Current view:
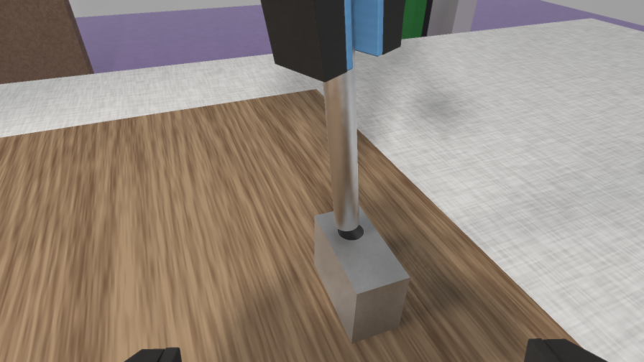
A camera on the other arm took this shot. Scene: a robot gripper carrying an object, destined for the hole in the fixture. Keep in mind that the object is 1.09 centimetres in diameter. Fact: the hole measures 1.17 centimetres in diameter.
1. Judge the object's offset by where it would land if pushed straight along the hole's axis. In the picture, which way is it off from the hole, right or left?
left
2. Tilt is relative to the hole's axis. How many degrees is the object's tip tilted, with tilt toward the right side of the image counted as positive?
5°
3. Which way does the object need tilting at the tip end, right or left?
Left
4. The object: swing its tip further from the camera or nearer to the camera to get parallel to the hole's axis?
Nearer
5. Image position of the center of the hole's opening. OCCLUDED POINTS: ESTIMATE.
[350, 231]
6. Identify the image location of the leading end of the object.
[346, 222]
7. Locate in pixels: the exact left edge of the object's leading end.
[334, 221]
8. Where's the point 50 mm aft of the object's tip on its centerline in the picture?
[341, 123]
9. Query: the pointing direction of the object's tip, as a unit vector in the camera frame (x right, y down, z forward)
[0.08, 0.78, 0.62]
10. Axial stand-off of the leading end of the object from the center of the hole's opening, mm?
5.4 mm
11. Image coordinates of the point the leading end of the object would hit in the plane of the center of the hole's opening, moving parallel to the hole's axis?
[346, 231]
